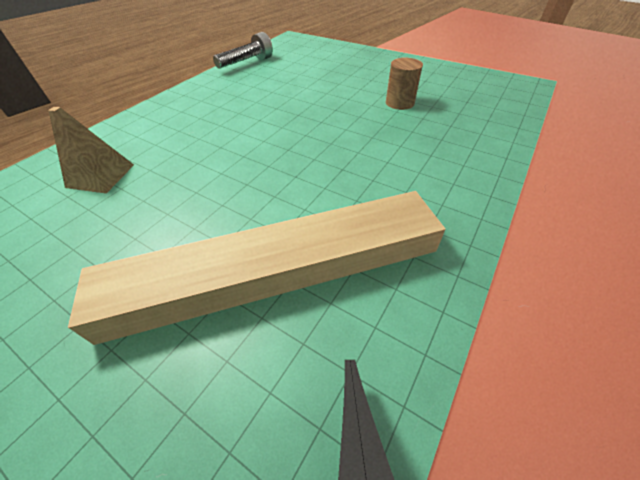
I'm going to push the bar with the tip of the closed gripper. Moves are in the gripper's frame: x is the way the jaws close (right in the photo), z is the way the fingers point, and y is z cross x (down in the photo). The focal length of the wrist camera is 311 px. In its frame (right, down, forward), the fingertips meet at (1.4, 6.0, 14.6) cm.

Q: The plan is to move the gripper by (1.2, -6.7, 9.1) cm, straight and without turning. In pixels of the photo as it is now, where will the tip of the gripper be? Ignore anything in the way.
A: (357, 203)

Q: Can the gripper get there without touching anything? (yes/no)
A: no

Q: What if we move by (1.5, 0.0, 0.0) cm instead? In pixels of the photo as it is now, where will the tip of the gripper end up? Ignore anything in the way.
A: (382, 368)

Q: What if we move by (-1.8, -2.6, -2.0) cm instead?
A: (306, 342)

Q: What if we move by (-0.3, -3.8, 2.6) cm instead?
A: (340, 272)

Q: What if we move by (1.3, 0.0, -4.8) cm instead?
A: (402, 463)
